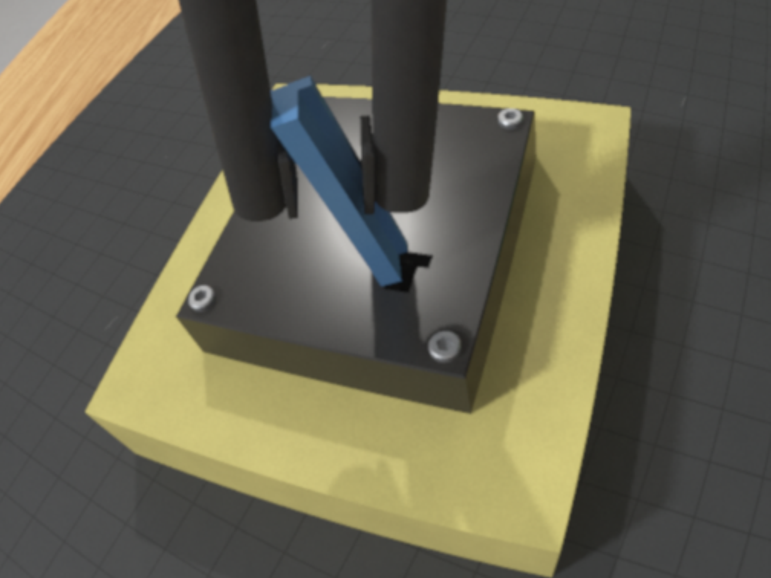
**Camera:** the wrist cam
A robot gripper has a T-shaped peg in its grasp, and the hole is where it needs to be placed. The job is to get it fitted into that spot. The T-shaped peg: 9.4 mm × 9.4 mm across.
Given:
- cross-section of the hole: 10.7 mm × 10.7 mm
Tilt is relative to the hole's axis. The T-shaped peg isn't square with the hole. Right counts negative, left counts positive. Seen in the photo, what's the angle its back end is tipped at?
9.9°

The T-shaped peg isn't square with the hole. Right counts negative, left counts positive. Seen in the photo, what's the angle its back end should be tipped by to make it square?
-9.9°

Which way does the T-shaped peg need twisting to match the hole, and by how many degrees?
Clockwise, 22.0°

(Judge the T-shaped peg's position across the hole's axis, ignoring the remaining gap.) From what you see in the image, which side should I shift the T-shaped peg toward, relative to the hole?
The right

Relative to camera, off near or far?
Far

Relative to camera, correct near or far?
Near

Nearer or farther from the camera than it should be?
farther
